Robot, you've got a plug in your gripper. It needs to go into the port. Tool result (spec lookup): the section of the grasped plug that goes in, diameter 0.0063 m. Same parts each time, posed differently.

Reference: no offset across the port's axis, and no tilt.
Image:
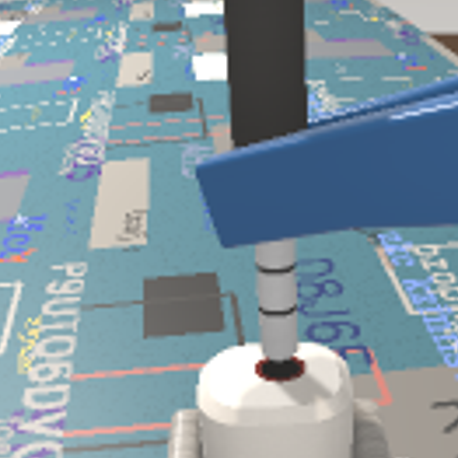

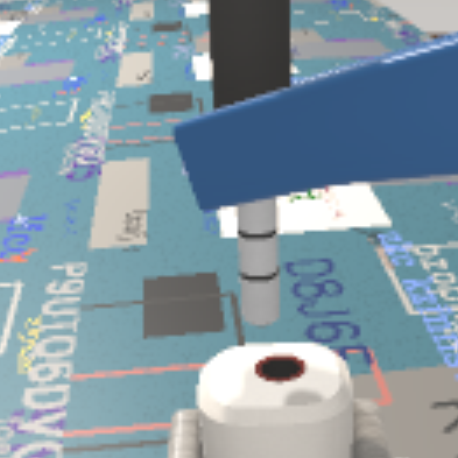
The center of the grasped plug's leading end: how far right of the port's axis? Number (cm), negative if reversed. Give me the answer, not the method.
-0.29
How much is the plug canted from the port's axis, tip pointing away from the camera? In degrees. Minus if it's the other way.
4
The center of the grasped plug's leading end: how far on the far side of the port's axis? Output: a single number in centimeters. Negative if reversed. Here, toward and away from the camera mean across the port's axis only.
0.14
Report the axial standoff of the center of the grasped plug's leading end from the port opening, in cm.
0.89

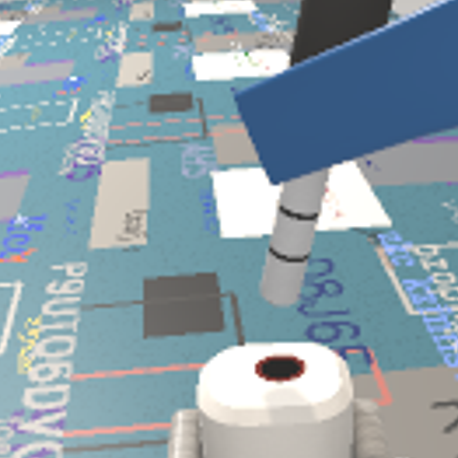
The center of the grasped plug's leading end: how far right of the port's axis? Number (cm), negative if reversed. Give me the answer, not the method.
0.01
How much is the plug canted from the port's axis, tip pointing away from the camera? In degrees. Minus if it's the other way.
10
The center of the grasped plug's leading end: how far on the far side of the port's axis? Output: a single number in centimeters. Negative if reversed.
-0.37
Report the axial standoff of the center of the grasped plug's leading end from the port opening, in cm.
1.53

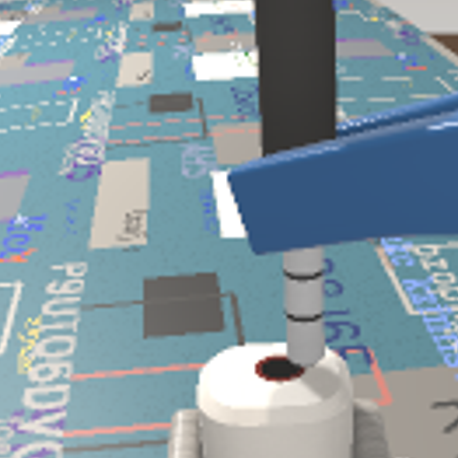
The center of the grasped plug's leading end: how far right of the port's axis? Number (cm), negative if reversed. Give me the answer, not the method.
0.44
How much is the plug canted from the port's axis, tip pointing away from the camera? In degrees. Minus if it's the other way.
0
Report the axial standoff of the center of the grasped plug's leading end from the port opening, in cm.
0.14

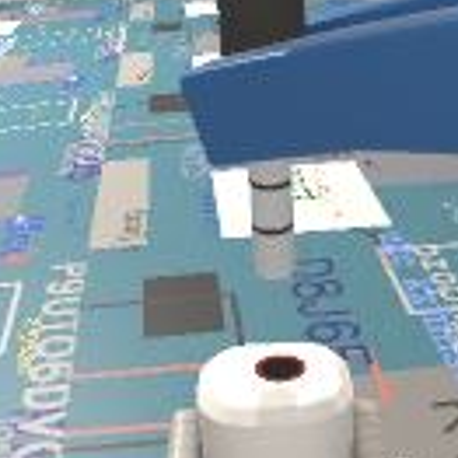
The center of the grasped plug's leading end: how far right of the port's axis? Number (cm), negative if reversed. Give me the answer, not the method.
-0.01
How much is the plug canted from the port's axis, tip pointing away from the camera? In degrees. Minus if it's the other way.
9
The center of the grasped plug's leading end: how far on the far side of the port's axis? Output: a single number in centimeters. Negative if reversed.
-0.26
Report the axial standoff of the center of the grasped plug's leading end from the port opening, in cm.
1.90

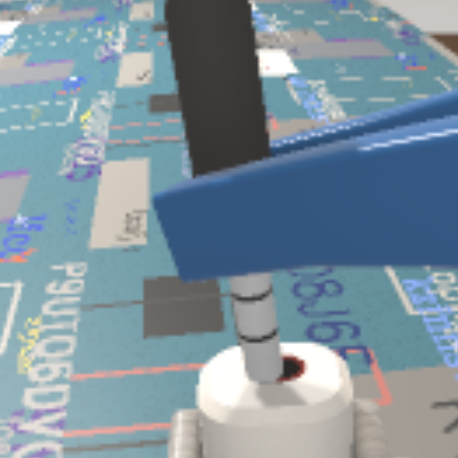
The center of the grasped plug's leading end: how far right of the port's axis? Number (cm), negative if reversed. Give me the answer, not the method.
-0.26
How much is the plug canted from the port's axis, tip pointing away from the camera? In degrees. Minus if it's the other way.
5
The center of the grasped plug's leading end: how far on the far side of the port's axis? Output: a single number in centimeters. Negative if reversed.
-0.46
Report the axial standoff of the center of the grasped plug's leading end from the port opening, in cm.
0.14
